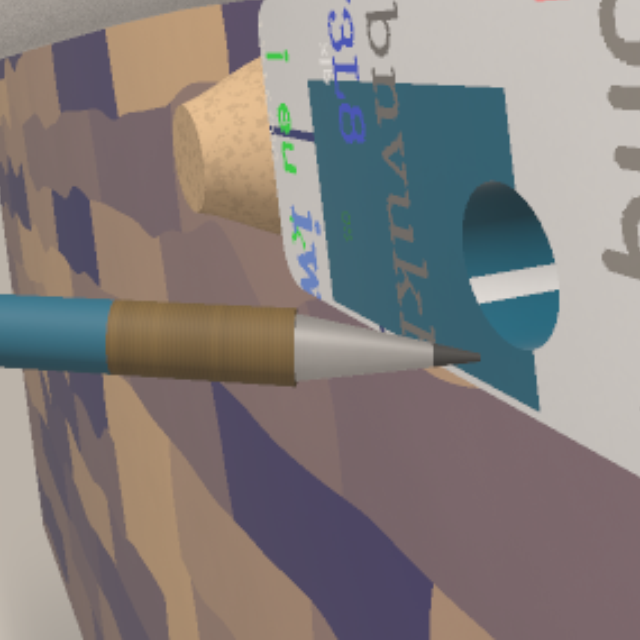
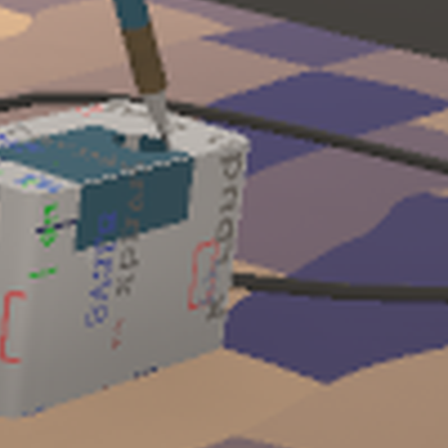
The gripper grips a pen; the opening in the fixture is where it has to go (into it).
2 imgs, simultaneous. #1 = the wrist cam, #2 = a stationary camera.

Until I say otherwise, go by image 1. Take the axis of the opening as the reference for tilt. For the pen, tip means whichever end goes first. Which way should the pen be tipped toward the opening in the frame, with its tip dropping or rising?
rising
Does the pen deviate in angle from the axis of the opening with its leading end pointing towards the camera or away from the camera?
towards
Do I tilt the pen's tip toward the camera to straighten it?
No.
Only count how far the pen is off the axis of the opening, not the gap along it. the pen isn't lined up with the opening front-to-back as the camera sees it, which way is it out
back, away from the camera
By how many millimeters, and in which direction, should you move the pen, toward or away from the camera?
5.4 mm toward the camera
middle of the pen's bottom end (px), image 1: (479, 357)
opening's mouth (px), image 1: (507, 264)
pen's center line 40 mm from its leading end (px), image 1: (73, 334)
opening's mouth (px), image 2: (142, 142)
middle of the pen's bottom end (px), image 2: (167, 145)
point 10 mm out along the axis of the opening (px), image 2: (147, 104)
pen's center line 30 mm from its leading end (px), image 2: (140, 41)
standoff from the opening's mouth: 2.3 mm
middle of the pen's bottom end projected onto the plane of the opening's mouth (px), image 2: (166, 154)
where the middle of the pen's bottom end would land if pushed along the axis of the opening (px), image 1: (501, 353)
